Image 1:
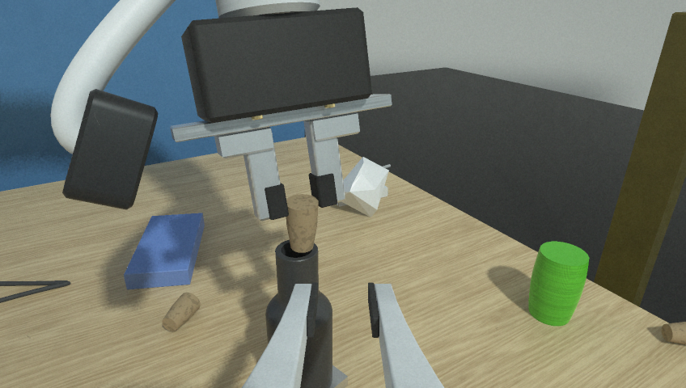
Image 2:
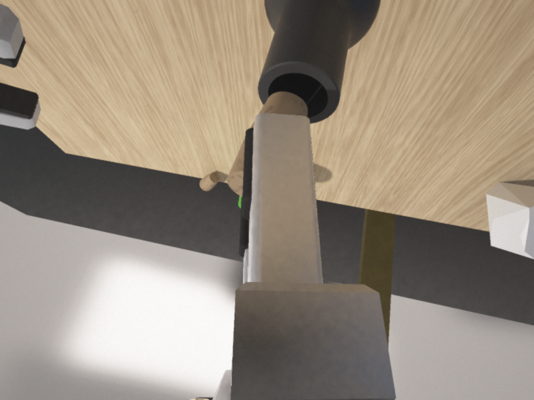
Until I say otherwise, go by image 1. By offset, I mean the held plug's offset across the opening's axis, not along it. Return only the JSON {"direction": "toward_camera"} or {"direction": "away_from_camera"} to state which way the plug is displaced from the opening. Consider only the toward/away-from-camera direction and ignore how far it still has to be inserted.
{"direction": "toward_camera"}
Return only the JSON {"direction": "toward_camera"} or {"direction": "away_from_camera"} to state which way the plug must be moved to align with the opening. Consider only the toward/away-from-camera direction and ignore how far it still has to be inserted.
{"direction": "away_from_camera"}
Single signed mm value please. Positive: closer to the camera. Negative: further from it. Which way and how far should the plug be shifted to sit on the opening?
-1.3
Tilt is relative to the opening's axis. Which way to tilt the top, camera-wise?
Away from the camera.
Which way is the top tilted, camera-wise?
Toward the camera.
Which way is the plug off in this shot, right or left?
It's off to the right.
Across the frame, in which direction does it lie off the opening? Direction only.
right
